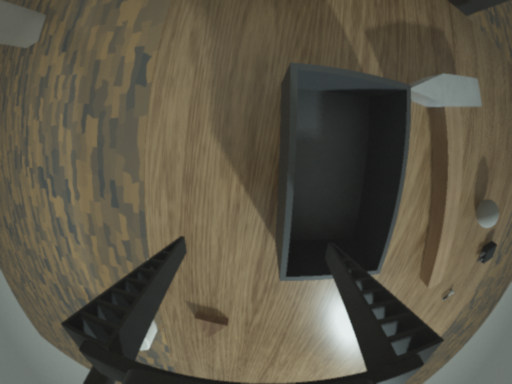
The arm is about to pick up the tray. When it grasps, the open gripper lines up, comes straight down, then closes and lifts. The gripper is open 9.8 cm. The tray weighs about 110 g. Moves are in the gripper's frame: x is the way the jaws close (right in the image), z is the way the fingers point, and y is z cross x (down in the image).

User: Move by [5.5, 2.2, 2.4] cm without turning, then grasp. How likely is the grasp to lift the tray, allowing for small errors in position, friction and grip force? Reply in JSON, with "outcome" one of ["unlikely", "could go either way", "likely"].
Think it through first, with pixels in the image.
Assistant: Open fingertips: [263, 256] and [370, 254]
Their height above the table: 2.9 cm
Way in: clear.
The fingers overlap it by 2.8 cm from their tips.
Width at the pads: 8.1 cm
Once gripped, the pads press on it head-on.
Weight: about 110 g
Center of mass: [334, 175], 6.8 cm horizontally from the middle of where it's gripped
The pads can hold that.
Answer: {"outcome": "likely"}
